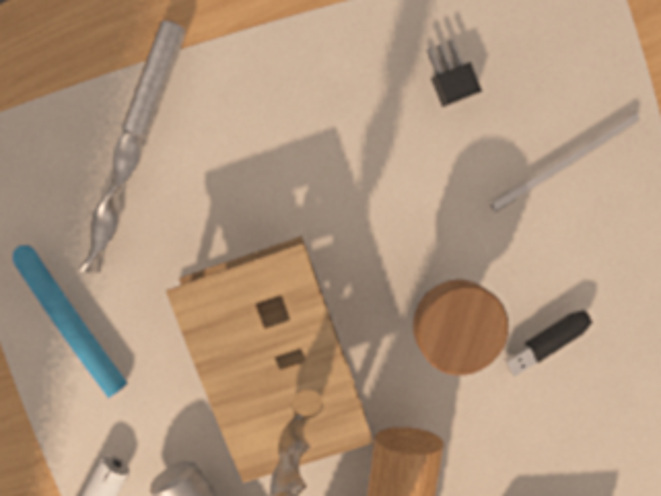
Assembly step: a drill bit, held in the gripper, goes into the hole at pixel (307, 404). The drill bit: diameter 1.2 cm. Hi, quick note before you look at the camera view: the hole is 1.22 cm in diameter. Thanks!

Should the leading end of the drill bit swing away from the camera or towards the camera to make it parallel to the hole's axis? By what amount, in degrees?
away, 1°
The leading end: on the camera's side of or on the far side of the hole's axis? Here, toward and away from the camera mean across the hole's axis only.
far side
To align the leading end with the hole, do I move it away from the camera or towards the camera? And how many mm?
towards, 9.2 mm
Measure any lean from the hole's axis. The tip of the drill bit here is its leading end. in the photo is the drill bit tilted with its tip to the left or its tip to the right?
right
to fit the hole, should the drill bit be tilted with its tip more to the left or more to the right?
left
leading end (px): (297, 427)
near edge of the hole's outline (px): (307, 389)
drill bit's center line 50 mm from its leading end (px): (287, 489)
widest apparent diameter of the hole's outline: 31 px
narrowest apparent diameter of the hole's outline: 29 px
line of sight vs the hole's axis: 21°
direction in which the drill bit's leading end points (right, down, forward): [0.05, -0.05, 1.00]
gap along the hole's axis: 1.3 mm
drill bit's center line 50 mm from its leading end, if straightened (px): (297, 487)
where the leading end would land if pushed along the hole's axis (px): (297, 426)
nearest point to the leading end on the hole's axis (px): (307, 405)
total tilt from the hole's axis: 4°
